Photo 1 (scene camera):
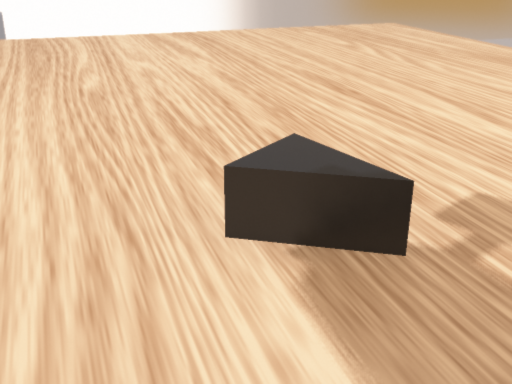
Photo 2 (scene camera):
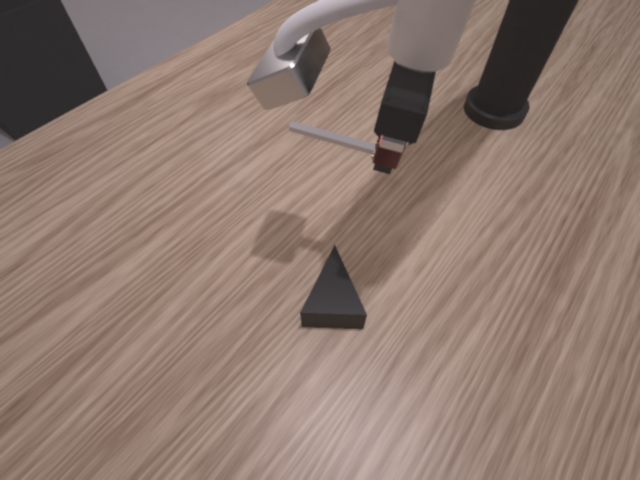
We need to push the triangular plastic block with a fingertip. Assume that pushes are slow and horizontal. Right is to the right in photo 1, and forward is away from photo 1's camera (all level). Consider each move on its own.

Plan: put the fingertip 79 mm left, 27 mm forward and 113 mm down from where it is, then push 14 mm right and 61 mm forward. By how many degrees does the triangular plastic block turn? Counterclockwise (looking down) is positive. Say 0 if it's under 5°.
-47

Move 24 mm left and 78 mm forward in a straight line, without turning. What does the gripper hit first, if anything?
Nothing

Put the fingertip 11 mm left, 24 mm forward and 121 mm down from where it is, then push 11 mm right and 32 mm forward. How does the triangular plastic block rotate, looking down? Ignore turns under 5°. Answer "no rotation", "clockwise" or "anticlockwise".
anticlockwise

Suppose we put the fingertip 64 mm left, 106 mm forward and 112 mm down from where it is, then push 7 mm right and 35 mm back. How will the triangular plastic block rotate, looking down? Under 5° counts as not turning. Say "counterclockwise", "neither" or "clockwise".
counterclockwise

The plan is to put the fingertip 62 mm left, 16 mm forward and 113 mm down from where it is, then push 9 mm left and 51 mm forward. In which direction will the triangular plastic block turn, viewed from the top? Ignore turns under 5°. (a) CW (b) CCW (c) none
a

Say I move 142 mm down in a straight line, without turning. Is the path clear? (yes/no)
no

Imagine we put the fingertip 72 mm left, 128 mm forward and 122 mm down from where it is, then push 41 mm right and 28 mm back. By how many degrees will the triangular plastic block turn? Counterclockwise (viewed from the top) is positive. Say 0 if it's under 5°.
-41

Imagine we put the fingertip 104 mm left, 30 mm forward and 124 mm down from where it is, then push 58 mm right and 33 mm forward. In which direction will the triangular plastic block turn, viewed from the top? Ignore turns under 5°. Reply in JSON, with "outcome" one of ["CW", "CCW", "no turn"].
{"outcome": "CW"}

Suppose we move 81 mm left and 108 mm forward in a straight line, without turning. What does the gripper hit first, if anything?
Nothing

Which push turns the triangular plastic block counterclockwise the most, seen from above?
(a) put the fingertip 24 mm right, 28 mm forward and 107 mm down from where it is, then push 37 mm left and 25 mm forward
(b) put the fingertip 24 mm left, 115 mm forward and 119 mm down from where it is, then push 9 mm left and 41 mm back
(b)

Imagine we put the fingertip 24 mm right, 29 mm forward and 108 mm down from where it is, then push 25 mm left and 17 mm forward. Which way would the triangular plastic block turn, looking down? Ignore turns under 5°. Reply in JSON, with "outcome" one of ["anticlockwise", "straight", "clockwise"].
{"outcome": "straight"}

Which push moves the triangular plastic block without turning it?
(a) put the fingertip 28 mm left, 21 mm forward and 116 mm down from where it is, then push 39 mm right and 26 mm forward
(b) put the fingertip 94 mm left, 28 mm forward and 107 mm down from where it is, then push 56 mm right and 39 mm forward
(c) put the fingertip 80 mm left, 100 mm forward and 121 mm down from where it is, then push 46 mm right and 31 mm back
(c)
